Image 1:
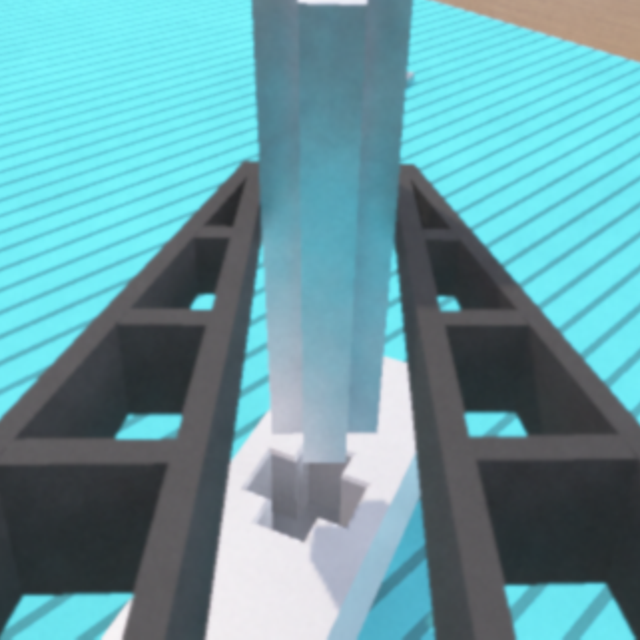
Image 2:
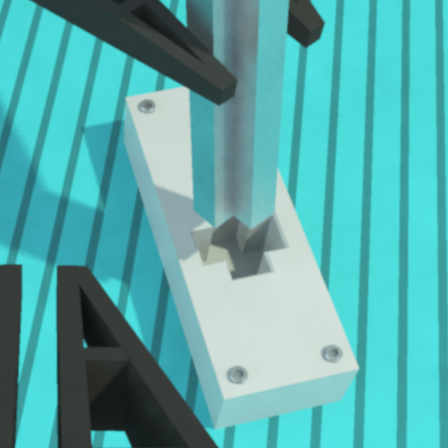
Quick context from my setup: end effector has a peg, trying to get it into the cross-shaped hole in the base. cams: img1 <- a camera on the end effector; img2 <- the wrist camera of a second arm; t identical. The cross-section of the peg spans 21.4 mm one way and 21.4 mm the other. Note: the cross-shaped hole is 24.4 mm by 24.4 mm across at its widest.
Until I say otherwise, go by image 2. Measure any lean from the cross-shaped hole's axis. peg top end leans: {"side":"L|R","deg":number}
{"side":"L","deg":7.7}

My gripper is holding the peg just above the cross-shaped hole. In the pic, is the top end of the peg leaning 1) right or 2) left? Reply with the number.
2

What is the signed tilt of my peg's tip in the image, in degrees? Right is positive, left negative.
7.7°

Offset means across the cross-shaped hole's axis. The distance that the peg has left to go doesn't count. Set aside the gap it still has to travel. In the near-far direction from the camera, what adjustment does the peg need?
Move it farther from the camera.

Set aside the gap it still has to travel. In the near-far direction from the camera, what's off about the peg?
It's too near the camera.

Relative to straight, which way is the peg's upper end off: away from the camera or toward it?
Its upper end is off away from the camera.

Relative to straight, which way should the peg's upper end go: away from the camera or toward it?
Its upper end should go toward the camera.

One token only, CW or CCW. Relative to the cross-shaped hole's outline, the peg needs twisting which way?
CW

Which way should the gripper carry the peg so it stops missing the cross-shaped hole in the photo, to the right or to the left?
It should carry it to the right.
